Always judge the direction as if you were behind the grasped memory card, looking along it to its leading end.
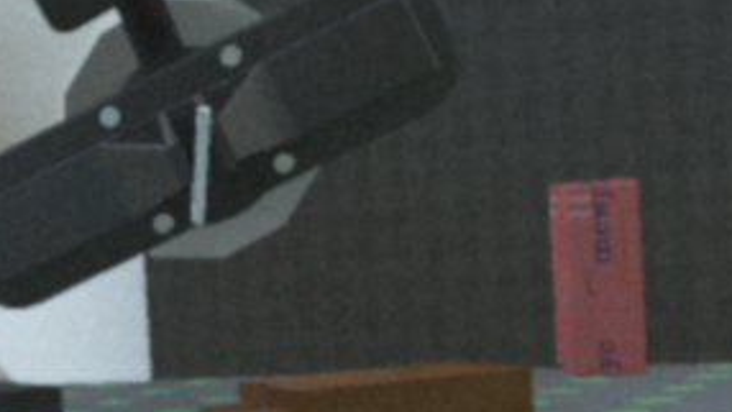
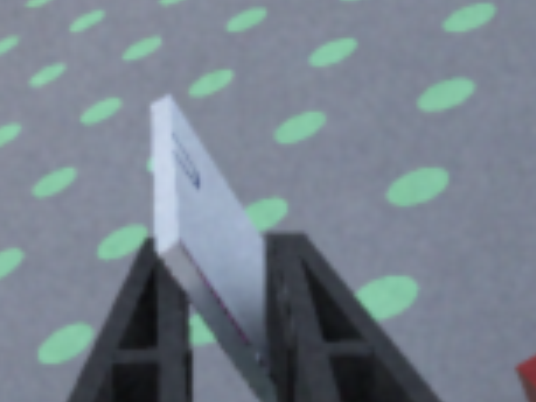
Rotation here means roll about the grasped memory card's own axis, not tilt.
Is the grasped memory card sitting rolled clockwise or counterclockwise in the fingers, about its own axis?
Counterclockwise
